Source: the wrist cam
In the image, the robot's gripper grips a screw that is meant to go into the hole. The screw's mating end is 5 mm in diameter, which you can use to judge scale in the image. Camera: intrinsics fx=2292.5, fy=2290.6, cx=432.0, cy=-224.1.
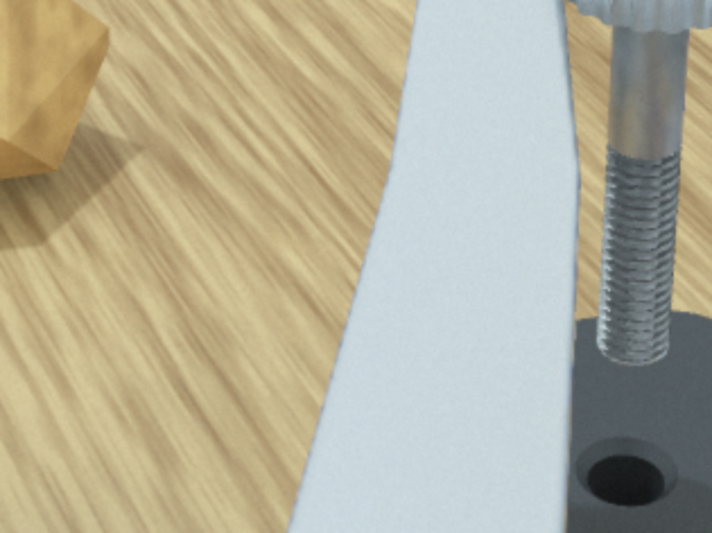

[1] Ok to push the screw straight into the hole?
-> Yes. It's lined up and straight, so push it straight in.
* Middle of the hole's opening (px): (626, 471)
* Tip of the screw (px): (632, 345)
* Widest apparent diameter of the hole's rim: 79 px
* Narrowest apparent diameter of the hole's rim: 52 px
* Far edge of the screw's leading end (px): (634, 323)
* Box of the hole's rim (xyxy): [587, 445, 665, 497]
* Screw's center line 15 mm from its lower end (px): (643, 156)
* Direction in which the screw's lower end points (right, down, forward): [-0.01, 0.92, 0.40]
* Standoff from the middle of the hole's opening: 10.7 mm
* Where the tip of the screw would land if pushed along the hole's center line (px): (625, 471)
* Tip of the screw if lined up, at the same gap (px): (633, 344)
